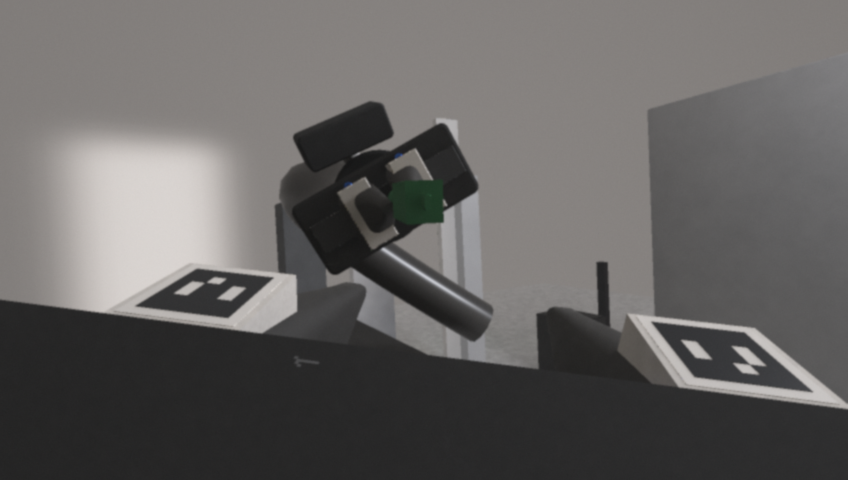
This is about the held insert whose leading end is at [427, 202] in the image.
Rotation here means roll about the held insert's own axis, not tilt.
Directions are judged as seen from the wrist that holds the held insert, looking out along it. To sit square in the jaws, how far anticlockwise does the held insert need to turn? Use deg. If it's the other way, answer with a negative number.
-28

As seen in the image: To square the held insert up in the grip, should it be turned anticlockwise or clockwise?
anticlockwise

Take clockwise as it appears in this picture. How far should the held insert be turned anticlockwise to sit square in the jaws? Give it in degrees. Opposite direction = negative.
+28

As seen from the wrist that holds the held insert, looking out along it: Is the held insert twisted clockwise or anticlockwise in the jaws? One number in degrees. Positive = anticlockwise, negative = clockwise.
+28
